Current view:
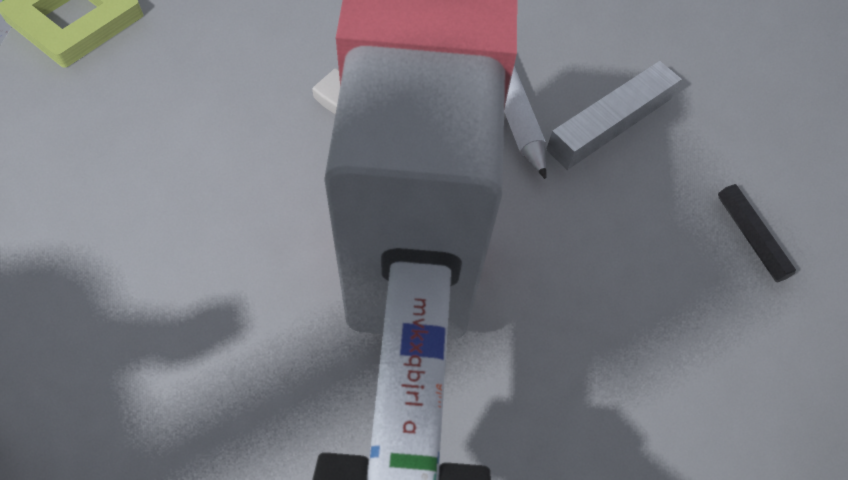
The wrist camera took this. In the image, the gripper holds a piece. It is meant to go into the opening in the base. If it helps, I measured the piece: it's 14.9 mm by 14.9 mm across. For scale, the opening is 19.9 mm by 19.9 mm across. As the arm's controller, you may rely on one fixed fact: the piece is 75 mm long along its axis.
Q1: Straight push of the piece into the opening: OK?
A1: Yes. It's lined up and straight, so slide it straight in.
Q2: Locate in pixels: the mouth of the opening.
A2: (420,268)
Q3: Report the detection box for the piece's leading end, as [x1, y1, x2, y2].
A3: [390, 259, 452, 291]
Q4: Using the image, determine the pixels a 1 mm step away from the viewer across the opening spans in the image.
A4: 1.8
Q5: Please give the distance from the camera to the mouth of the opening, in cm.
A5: 17.1 cm
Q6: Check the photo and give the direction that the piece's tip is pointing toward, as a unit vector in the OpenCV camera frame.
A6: [0.07, -0.88, 0.48]
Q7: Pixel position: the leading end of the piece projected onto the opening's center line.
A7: (420,273)
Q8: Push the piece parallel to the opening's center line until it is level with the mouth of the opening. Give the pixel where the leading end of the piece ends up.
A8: (420,271)
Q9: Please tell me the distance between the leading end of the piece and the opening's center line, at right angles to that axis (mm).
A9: 1.5
